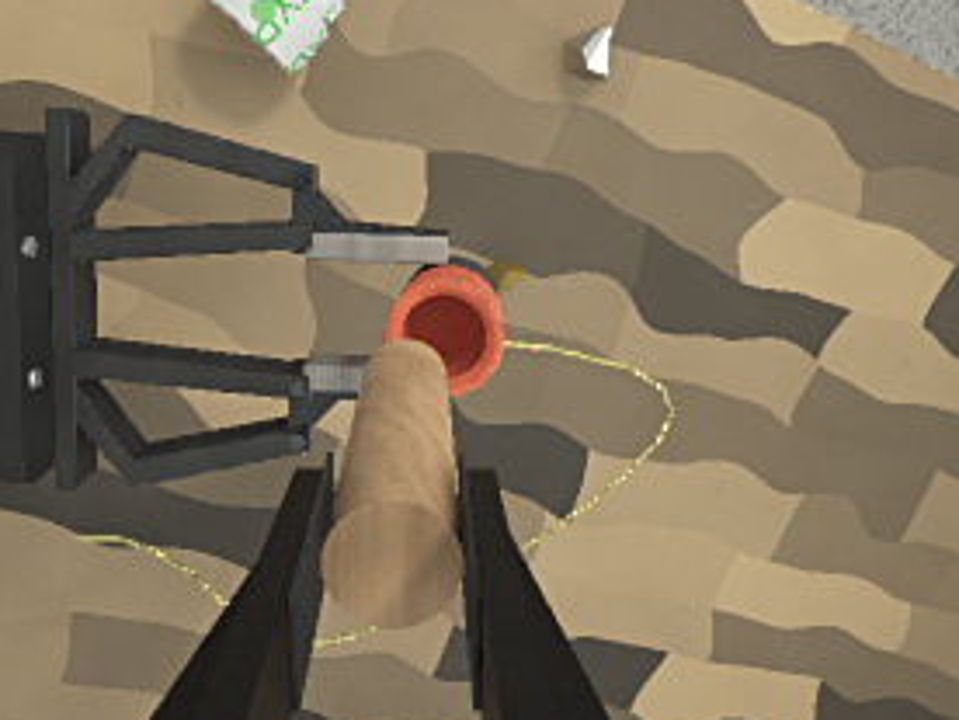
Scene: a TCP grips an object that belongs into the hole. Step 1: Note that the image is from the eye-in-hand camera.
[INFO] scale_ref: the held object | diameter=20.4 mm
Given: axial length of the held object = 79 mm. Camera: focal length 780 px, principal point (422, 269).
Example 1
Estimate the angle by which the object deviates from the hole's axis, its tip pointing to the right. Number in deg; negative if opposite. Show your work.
Tip at (404, 379)
50 mm back along its center line: (398, 474)
If it were straight, that would be at (374, 457)
The difference has a component of 27.9 px to the right
At about 5.62 px/mm, that's 27.9 / 5.62 = 5.0 mm
Its tail end leans asin(5.0 / 50) = 6° that way, so its tip points to the left
Answer: -6
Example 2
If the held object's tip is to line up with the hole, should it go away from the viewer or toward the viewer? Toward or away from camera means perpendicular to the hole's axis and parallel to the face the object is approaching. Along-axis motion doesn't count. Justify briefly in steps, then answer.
Tip at (404, 379), hole at (443, 338)
Gap along the axis ≈ 1.8 mm
Pushed straight in, it lands at (405, 377)
Its miss has a component of 49.2 px away from the viewer
Scale that way ≈ 4.02 px/mm
Offset = 49.2 / 4.02 = 12.2 mm
Answer: Toward
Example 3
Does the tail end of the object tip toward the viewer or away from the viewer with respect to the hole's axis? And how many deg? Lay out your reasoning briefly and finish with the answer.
Tip at (404, 379)
50 mm back along its center line: (398, 474)
If it were straight, that would be at (374, 457)
The difference has a component of 9.1 px away from the viewer
At about 5.33 px/mm, that's 9.1 / 5.33 = 1.7 mm
Its tail end leans asin(1.7 / 50) = 2° that way, so its tip points toward the viewer
Answer: 2 deg away
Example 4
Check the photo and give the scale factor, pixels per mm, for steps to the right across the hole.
4.2
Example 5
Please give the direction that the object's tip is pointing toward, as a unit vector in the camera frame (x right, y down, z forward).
[0.00, -0.20, 0.98]
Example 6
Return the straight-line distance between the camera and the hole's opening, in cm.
18.9 cm
